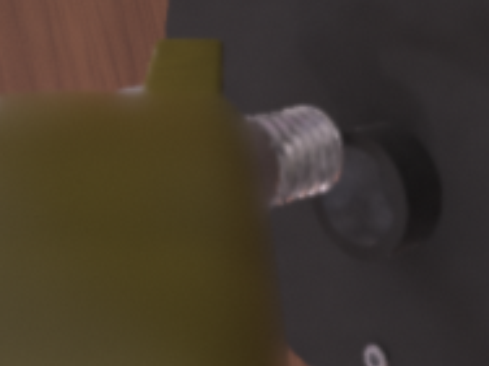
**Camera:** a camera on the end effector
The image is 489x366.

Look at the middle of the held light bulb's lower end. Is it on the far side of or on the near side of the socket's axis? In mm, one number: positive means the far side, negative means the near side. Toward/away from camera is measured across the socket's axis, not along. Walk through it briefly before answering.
Leading end at [314, 148], socket at [355, 196]
Gap along the axis ≈ 1.9 mm
Pushed straight in, it lands at [324, 145]
Its miss has a component of 15.8 px to the far side
Scale that way ≈ 5.12 px/mm
Offset = 15.8 / 5.12 = 3.1 mm
Final answer: +3.1
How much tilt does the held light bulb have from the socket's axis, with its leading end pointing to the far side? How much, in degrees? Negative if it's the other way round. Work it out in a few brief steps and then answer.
If it were straight, the held light bulb would be seen about 47° from end-on
It's seen about 47° from end-on
Its rear end leans 47 - 47 = 0°
Final answer: 0
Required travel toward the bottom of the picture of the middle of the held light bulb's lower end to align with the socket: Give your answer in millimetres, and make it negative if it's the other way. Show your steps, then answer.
Leading end at [314, 148], socket at [355, 196]
Gap along the axis ≈ 1.9 mm
Pushed straight in, it lands at [324, 145]
Its miss has a component of 56.6 px toward the top of the picture
Scale that way ≈ 7.5 px/mm
Offset = 56.6 / 7.5 = 7.5 mm
Final answer: +7.5
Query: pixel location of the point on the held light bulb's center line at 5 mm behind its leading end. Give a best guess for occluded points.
[287, 154]
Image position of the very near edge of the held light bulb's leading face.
[342, 139]
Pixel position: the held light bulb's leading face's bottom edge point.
[326, 189]
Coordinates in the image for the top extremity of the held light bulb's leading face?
[302, 107]
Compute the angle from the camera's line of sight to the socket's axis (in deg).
46
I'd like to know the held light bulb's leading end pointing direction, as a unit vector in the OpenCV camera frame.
[0.78, -0.09, 0.62]
